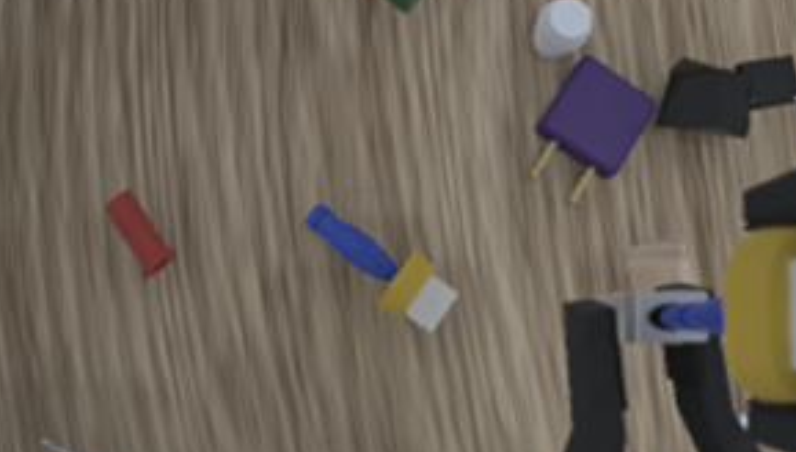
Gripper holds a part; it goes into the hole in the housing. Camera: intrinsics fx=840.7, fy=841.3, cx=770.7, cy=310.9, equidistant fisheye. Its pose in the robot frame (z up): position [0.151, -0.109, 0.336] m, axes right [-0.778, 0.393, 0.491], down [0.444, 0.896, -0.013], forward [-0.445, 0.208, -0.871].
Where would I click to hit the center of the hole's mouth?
(673, 317)
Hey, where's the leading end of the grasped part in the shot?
(683, 316)
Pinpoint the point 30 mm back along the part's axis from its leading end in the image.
(766, 315)
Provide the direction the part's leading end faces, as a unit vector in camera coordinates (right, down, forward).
[-0.50, 0.01, 0.86]
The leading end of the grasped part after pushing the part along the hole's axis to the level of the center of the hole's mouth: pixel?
(673, 317)
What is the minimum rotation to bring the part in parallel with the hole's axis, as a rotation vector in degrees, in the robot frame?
[0, 0, 0]
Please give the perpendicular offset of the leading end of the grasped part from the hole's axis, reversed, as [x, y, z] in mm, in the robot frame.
[0.0, 0.0, 0.0]
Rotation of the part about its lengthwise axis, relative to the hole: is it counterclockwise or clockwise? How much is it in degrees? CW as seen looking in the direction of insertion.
0°
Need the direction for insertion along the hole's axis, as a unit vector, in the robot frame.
[0.01, -0.01, -1.00]
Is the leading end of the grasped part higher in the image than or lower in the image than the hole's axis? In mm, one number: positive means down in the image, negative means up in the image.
0
